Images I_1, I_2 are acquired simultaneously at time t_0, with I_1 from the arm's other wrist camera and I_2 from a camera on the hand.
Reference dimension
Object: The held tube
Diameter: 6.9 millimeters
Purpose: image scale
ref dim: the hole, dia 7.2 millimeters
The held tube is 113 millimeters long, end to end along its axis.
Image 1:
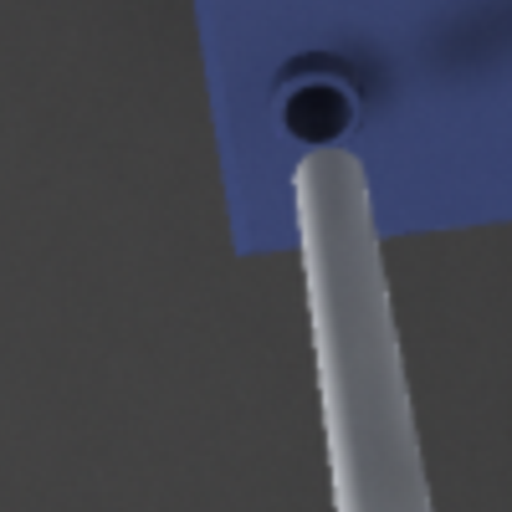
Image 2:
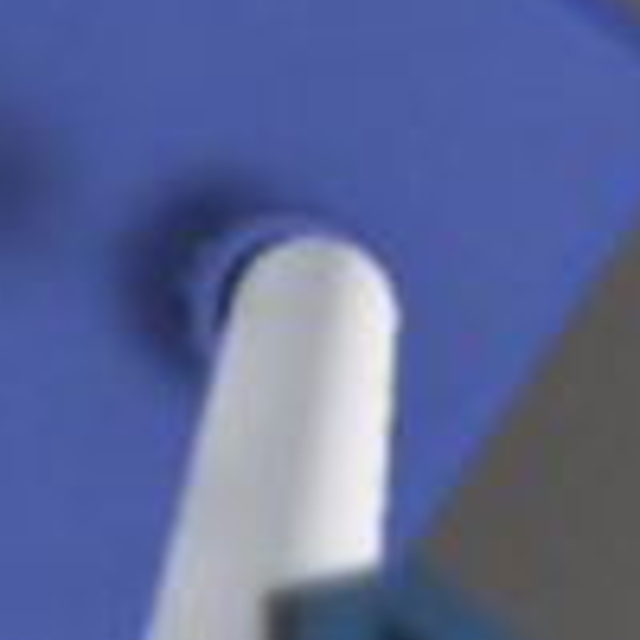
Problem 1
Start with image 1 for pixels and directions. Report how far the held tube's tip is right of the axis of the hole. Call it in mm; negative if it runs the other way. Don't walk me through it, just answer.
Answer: 0
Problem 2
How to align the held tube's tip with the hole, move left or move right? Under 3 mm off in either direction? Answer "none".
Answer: none
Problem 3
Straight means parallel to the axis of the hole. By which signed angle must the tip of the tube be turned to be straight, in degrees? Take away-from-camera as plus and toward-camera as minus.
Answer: -10°
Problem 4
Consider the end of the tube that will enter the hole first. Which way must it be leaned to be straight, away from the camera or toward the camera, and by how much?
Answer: Toward the camera, 10°
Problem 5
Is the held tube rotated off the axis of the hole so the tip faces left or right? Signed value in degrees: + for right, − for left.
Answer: -1
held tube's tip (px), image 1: (329, 179)
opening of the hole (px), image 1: (318, 113)
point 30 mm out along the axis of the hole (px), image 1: (336, 279)
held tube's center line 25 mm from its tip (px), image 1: (347, 288)
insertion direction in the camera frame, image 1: [-0.14, -0.61, 0.78]
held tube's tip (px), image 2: (312, 316)
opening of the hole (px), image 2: (294, 313)
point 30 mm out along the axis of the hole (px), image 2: (355, 354)
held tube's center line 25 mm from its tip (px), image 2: (293, 434)
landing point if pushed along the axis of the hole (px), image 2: (290, 302)
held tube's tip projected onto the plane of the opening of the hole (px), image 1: (322, 116)
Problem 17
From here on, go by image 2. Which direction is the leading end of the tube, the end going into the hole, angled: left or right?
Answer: right
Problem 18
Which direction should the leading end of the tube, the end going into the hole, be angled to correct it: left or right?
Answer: left
